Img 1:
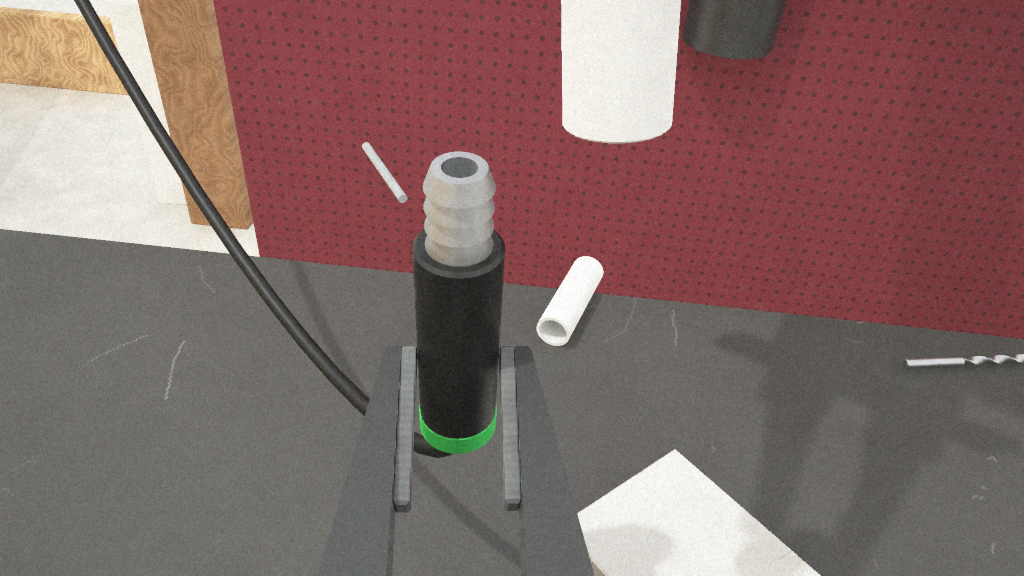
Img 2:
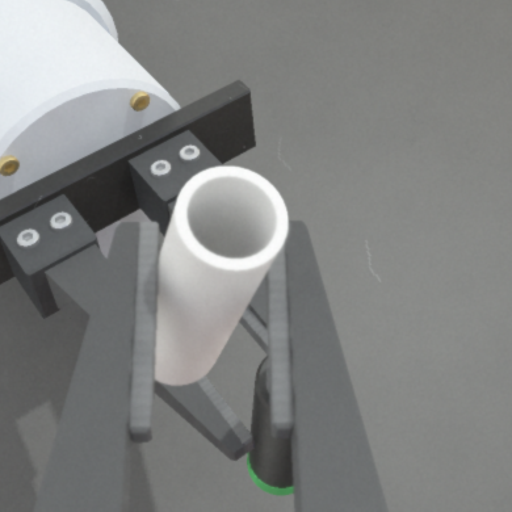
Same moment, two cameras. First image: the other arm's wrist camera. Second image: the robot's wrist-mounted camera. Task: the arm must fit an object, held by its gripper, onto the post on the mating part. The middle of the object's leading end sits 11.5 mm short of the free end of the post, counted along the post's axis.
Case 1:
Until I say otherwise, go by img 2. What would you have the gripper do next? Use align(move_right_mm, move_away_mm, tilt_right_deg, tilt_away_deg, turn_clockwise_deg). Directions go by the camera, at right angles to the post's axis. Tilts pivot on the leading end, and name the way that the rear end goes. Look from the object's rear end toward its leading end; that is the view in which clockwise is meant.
align(19.5, 5.3, -10, 5, 0)
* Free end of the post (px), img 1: (459, 167)
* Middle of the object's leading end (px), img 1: (616, 124)
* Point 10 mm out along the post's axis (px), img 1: (460, 100)
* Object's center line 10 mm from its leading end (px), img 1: (619, 38)
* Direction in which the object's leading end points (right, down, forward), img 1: [0.05, 0.84, 0.54]
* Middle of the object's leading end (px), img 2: (176, 343)
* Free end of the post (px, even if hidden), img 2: (300, 348)
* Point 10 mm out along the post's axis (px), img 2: (304, 321)
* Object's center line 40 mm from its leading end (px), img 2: (226, 231)
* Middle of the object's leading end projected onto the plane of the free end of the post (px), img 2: (178, 373)
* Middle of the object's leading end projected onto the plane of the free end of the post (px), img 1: (603, 202)
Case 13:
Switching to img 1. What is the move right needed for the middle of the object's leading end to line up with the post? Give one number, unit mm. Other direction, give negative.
-19.5
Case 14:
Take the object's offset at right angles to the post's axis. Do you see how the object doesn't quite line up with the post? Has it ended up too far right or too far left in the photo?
It's ended up too far right.
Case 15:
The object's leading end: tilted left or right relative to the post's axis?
Right
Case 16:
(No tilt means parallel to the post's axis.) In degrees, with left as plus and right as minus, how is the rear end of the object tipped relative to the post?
+6°
